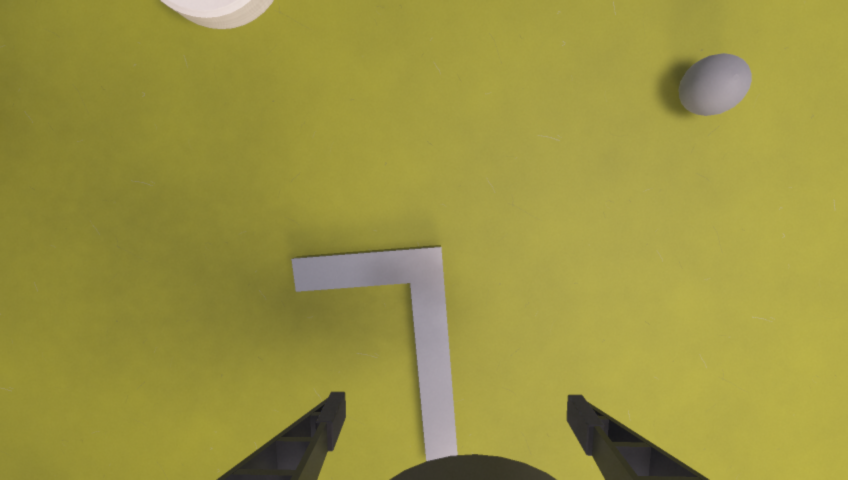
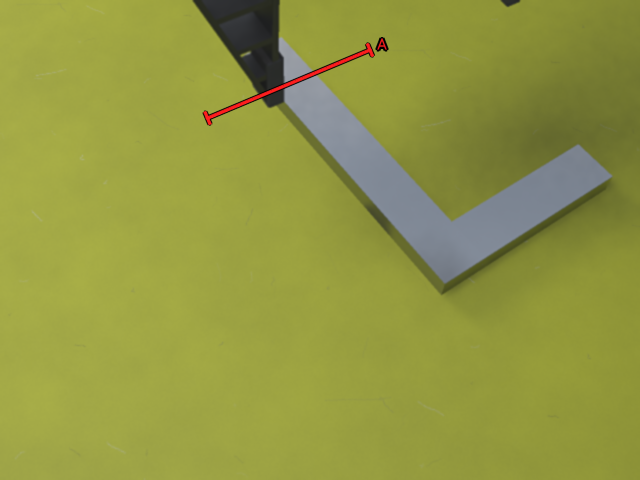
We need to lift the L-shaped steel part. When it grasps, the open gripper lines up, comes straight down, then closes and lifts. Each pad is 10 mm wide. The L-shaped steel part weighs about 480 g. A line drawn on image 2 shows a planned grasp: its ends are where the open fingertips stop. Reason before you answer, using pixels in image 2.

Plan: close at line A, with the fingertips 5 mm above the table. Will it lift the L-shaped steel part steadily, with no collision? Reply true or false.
Open fingertips: (207, 118) and (370, 49)
Way in: clear.
The fingers overlap it by 6 mm from their tips.
Width at the pads: 23 mm
Once gripped, the pads press on it head-on.
Weight: about 480 g
Center of mass: (411, 171), 81 mm horizontally from the middle of where it's gripped
That's more twist than the pads can resist.
Answer: false
